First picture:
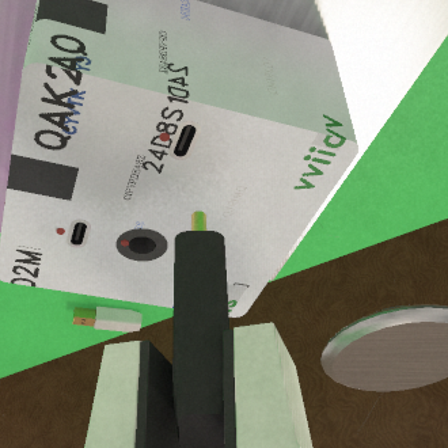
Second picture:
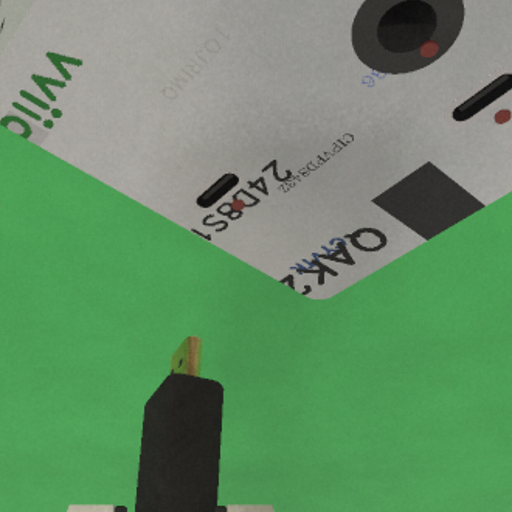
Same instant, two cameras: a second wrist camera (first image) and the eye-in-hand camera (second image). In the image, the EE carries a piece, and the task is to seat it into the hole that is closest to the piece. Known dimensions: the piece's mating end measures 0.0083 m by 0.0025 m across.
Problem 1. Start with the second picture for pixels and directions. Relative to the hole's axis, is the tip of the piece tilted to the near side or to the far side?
Near side
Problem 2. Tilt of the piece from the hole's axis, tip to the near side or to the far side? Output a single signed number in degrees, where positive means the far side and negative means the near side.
-5
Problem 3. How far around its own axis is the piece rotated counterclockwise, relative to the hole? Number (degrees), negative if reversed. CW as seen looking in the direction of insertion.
18
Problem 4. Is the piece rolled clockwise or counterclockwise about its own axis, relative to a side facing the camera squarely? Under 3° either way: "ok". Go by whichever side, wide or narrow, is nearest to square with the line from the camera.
Clockwise
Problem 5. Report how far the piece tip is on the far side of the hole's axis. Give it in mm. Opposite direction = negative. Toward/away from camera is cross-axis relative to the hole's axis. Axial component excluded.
3
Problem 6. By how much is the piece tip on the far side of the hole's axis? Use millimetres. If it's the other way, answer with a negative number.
3
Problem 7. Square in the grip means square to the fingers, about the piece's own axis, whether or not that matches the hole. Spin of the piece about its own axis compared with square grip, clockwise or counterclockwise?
Clockwise
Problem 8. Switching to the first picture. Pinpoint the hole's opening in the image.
(184, 141)
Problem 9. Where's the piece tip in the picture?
(198, 227)
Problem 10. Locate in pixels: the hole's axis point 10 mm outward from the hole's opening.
(185, 176)
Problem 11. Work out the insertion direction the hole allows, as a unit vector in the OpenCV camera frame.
[-0.04, -0.81, 0.58]
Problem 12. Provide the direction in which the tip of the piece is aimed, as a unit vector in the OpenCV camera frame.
[-0.02, -0.76, 0.65]
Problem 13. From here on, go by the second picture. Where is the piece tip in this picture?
(186, 348)
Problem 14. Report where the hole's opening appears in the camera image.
(217, 190)
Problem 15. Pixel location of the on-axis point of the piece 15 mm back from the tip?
(178, 448)
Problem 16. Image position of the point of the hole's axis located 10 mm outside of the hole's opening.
(214, 243)
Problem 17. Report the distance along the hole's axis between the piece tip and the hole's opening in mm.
26 mm
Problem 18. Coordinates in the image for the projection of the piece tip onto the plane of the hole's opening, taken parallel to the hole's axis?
(196, 203)
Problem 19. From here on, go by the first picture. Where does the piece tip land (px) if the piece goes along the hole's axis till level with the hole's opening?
(194, 126)
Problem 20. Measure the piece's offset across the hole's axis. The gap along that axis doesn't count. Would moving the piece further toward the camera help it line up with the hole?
No
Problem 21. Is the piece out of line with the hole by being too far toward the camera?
Yes
